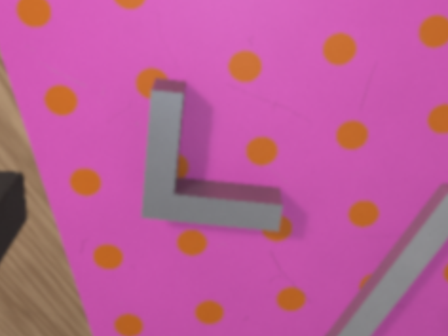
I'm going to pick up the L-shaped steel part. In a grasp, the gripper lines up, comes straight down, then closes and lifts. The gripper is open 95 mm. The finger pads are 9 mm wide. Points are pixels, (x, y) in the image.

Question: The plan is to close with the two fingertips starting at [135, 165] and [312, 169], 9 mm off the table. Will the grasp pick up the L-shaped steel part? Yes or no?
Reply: Yes
